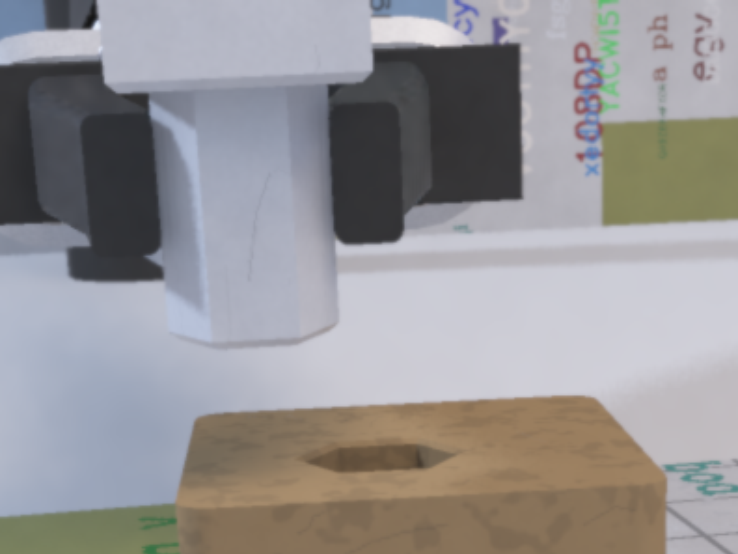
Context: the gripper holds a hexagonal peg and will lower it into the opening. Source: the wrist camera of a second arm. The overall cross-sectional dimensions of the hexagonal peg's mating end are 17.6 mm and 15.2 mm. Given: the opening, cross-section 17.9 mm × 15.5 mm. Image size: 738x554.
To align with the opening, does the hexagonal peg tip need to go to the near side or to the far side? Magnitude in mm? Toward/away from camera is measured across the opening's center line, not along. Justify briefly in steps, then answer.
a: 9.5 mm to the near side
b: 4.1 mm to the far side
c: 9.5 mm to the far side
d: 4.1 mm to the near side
Lower end at (254, 335), opening at (380, 454)
Gap along the axis ≈ 15.2 mm
Pushed straight in, it lands at (264, 479)
Its miss has a component of 18.8 px to the near side
Scale that way ≈ 1.98 px/mm
Offset = 18.8 / 1.98 = 9.5 mm
Answer: c
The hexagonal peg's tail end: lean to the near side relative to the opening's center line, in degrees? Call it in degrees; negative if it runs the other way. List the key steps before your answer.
If it were straight, the hexagonal peg would be seen about 82° from end-on
It's seen about 80° from end-on
Its tail end leans 82 - 80 = 2° to the near side, so its lower end points to the far side
Answer: 2
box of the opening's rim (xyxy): [305, 439, 456, 471]
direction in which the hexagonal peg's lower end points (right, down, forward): [0.04, 0.93, 0.36]
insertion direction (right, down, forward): [0.04, 0.95, 0.32]
